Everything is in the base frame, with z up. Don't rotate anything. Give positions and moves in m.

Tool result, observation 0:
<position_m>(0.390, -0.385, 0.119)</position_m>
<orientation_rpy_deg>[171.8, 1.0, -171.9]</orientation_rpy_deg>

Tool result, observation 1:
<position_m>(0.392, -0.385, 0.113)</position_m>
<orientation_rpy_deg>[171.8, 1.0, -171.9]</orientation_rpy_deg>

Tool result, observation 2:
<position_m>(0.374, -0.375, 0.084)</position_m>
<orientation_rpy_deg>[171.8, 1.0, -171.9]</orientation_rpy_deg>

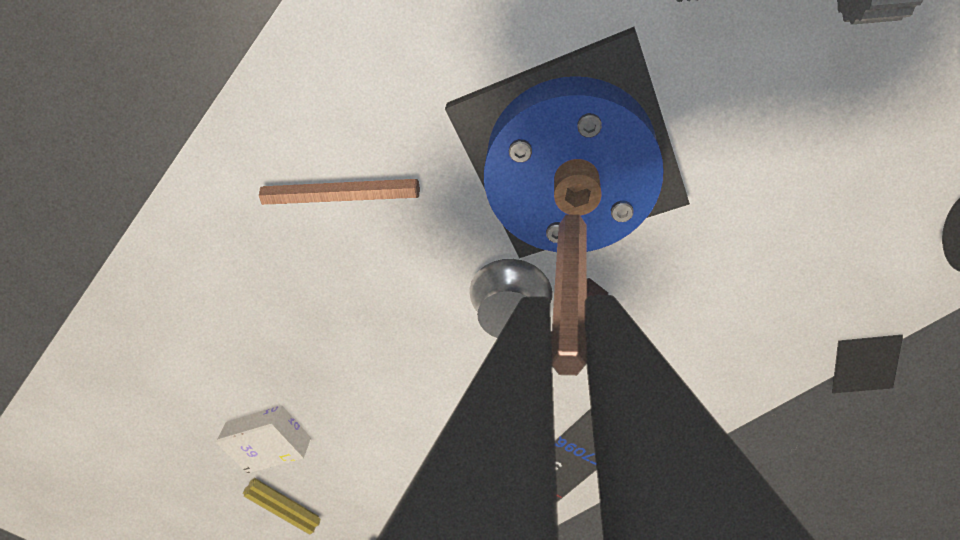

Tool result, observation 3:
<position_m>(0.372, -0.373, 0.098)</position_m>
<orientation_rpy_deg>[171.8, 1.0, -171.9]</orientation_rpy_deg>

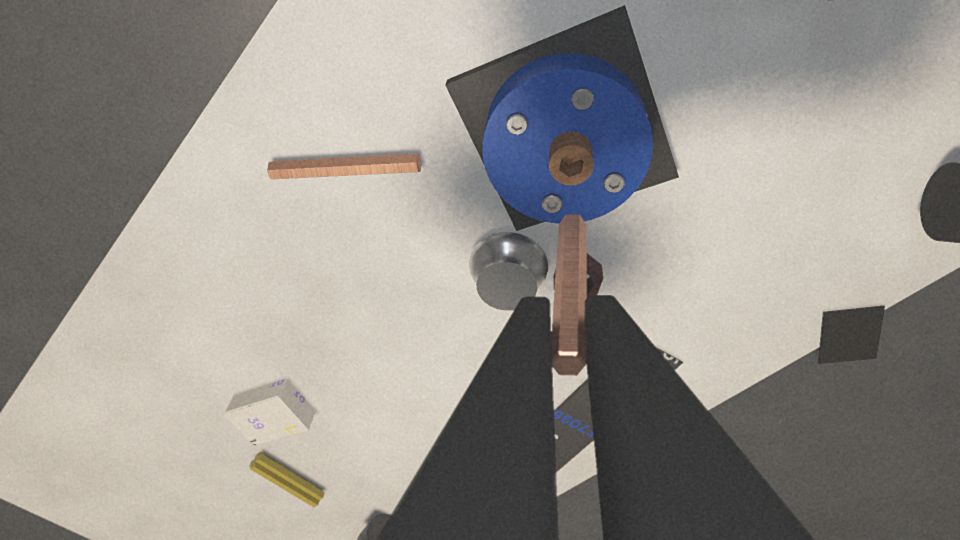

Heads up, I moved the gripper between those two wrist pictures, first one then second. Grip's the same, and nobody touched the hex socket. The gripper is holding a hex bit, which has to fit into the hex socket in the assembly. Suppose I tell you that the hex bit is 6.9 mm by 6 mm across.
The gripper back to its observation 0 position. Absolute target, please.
(0.390, -0.385, 0.119)
